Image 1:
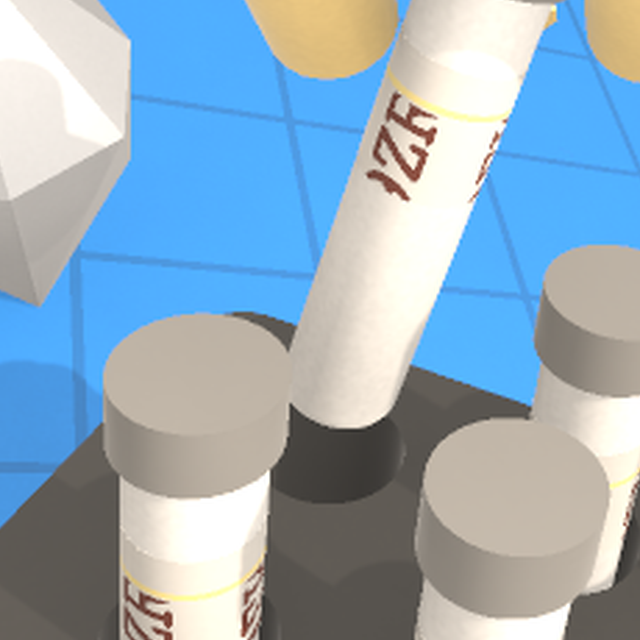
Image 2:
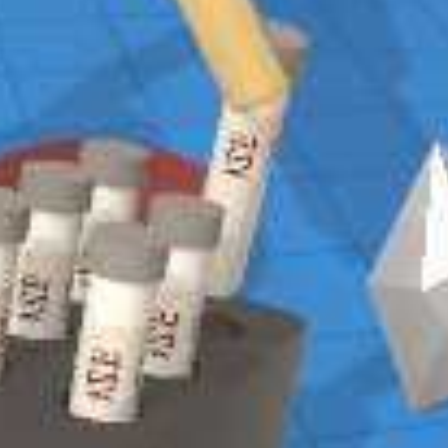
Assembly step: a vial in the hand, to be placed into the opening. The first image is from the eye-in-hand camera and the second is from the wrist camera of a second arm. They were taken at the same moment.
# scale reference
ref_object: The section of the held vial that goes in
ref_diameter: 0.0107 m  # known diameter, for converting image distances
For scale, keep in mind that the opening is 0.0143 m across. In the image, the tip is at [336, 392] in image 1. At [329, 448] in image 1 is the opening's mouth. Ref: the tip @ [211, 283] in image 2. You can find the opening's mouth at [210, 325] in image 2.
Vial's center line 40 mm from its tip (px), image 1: [475, 19]
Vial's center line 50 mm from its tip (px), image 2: [271, 39]
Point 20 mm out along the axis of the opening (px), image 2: [228, 224]
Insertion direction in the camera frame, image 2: [-0.19, 0.96, 0.22]
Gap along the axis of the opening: 0.008 m
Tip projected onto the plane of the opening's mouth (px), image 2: [204, 324]
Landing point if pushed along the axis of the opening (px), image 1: [330, 457]

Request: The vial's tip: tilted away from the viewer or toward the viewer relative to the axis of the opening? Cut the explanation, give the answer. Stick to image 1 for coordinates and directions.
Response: Toward

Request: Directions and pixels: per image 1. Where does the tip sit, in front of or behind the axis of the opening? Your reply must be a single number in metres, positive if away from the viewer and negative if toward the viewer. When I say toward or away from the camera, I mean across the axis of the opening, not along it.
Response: -0.001

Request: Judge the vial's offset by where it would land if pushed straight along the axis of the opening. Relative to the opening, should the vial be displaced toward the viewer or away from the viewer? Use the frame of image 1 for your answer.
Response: Away from the viewer

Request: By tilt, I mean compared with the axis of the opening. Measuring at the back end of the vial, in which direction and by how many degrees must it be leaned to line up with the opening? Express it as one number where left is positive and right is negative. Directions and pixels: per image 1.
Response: +11.6°

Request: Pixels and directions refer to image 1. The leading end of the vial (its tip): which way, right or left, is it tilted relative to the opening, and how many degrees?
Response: Left, 11.6°

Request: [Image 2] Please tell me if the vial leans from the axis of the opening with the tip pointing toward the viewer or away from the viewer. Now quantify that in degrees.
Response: Away, 11.3°

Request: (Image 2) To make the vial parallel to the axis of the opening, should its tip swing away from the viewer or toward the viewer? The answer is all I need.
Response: Toward
